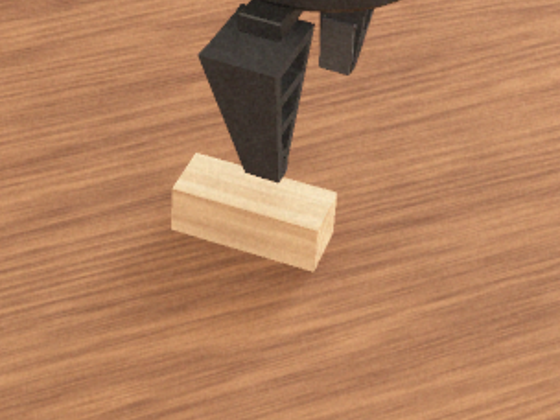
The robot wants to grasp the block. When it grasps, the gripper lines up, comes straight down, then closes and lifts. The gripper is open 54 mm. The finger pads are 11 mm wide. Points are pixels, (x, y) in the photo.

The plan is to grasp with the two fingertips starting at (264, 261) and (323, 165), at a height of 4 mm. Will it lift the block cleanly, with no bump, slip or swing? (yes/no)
yes
